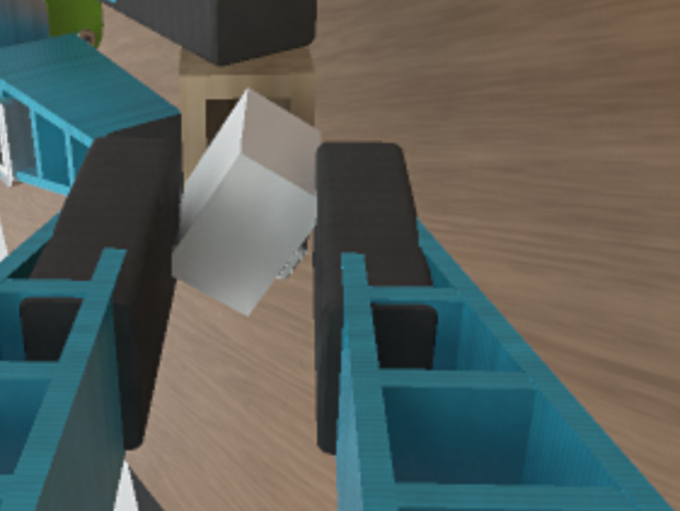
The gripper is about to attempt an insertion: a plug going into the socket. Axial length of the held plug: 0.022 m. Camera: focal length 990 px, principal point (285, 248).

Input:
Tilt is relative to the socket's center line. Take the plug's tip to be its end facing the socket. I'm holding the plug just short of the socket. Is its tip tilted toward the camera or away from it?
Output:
Away from the camera.

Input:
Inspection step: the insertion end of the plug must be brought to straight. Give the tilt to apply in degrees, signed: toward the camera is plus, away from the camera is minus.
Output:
3°

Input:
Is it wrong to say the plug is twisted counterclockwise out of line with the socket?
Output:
Yes

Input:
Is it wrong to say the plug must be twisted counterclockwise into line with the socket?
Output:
No

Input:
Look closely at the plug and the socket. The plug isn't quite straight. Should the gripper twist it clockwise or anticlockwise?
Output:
anticlockwise

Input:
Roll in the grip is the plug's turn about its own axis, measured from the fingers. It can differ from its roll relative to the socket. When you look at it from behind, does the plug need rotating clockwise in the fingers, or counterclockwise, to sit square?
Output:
counterclockwise

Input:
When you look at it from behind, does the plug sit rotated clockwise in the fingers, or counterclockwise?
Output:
clockwise

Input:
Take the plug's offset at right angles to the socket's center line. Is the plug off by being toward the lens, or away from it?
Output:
Toward the lens, 1.6 mm.

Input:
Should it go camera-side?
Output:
No.

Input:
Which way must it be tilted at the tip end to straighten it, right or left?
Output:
left

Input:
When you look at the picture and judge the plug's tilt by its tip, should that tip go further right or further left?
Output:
The tip should go further left.
